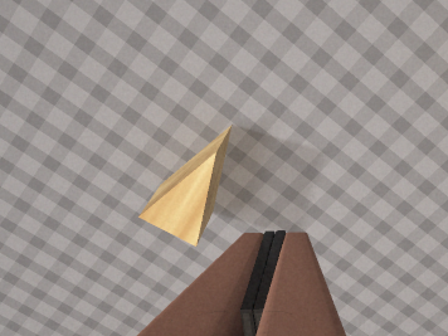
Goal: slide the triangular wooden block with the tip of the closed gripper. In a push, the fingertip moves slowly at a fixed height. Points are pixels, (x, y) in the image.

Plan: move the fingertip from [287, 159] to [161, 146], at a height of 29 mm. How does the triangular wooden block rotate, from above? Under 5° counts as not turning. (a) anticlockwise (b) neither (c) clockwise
a
